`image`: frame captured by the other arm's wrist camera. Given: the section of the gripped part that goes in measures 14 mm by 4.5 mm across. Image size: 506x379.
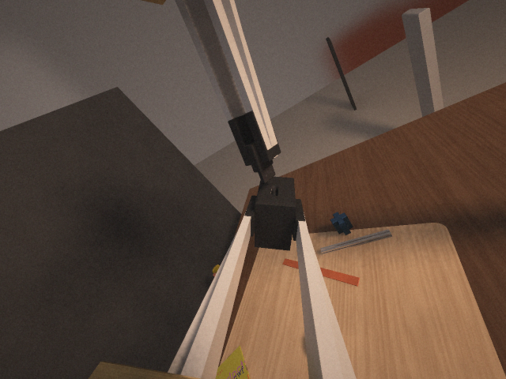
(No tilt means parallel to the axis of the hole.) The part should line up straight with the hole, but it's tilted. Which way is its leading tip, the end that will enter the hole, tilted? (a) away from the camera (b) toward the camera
b

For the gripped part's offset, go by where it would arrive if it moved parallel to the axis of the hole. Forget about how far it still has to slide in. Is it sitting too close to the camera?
No

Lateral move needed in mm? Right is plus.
5 mm

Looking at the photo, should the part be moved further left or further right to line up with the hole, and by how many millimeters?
Further right, 5 mm

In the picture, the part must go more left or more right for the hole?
More right

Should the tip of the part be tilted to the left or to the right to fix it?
The tip should be tilted to the left.
